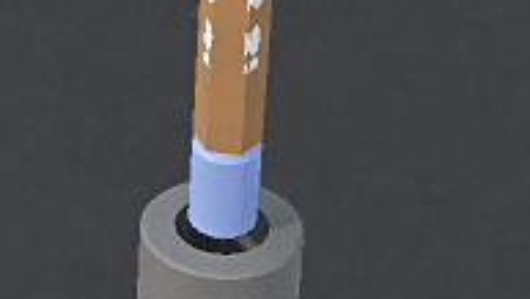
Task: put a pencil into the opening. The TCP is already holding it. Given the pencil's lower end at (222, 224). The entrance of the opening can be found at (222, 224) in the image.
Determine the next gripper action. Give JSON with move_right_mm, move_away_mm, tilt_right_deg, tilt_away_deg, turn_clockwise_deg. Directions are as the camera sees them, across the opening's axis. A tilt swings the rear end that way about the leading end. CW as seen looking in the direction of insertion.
{"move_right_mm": 0.0, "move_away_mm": 0.1, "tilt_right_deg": 0, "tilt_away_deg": 0, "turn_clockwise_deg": 0}

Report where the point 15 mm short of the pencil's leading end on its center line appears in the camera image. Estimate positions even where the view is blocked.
(229, 108)

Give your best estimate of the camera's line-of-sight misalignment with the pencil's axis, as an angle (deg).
53°

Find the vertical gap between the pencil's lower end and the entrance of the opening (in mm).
0.2 mm

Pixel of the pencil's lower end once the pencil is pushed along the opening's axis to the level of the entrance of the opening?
(222, 225)

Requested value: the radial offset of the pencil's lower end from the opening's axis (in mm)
0.1 mm
